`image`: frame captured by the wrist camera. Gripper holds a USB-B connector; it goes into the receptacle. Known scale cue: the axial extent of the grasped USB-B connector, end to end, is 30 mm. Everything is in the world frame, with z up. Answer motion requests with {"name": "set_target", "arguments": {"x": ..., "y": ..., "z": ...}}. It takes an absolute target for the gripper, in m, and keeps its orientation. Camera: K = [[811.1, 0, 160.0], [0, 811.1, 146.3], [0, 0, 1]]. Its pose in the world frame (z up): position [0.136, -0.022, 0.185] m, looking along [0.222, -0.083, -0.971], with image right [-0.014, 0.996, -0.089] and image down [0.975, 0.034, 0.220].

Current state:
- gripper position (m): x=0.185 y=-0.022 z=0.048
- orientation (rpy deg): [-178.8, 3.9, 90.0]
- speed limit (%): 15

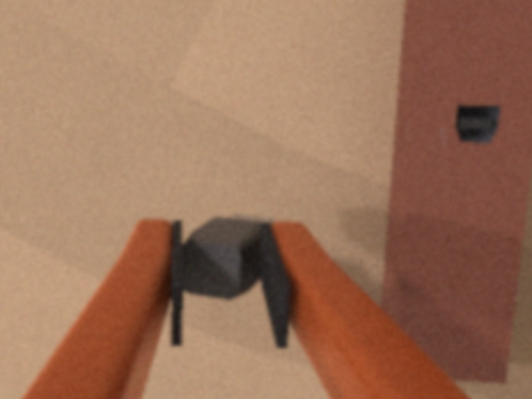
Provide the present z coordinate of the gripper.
0.048

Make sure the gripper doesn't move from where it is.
{"name": "set_target", "arguments": {"x": 0.185, "y": -0.022, "z": 0.048}}
